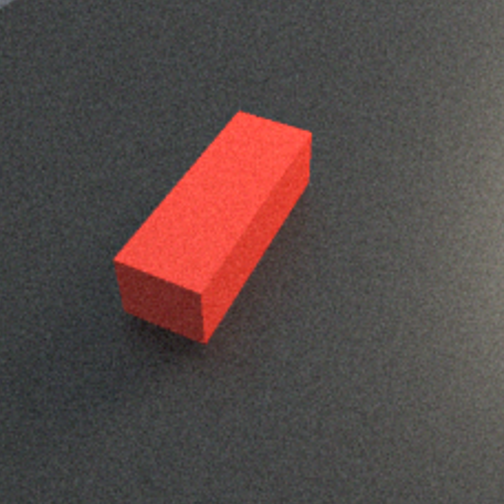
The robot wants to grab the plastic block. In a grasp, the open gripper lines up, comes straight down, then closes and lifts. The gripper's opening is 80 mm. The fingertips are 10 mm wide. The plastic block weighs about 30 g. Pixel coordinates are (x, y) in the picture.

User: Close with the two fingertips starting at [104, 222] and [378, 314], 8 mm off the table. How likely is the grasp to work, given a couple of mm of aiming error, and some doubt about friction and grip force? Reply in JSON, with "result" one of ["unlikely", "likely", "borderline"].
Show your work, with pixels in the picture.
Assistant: Way in: clear.
The fingers overlap it by 12 mm from their tips.
Width at the pads: 25 mm
Once gripped, the pads press on it about 5° from head-on.
Weight: about 30 g
Center of mass: [223, 216], 14 mm horizontally from the middle of where it's gripped
The pads can hold that.
Answer: {"result": "likely"}
